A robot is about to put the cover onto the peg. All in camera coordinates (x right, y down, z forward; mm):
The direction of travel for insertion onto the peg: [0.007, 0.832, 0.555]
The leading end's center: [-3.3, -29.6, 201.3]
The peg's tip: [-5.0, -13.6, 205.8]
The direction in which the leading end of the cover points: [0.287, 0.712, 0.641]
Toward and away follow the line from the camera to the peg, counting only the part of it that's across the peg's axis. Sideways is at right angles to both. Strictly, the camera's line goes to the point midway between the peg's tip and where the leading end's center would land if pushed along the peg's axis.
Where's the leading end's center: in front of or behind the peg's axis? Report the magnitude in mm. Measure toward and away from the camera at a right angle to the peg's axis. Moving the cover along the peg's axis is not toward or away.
behind, 5 mm
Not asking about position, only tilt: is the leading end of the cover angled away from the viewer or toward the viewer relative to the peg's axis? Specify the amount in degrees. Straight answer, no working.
away, 8°
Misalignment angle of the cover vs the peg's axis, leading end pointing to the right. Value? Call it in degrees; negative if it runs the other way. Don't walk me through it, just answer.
17
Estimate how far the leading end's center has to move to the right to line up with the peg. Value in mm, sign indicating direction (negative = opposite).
-2
